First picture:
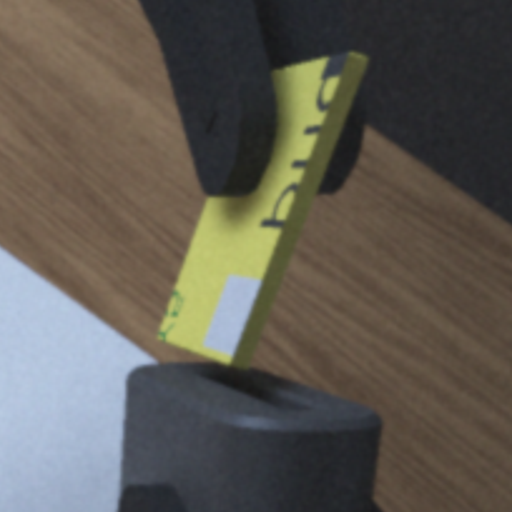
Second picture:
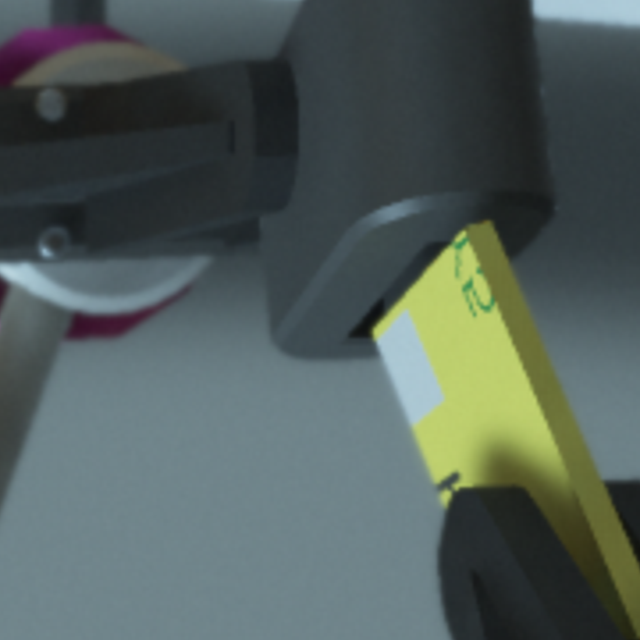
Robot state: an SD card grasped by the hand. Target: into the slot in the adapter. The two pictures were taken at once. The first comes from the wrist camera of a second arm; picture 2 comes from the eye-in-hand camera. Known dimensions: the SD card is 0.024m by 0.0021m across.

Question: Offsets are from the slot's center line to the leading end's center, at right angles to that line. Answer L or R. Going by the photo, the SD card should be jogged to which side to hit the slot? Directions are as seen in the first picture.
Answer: R
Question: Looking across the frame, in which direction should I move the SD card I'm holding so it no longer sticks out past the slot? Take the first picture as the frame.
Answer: To the right.
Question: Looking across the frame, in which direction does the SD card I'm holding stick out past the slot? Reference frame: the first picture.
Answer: To the left.
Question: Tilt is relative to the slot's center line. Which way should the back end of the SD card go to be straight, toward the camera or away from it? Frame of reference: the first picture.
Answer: Toward the camera, by 6.2°.
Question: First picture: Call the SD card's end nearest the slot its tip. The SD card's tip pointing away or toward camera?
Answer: toward
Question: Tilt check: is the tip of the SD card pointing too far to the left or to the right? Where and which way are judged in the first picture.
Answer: left
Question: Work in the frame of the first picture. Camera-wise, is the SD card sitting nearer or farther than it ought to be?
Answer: farther
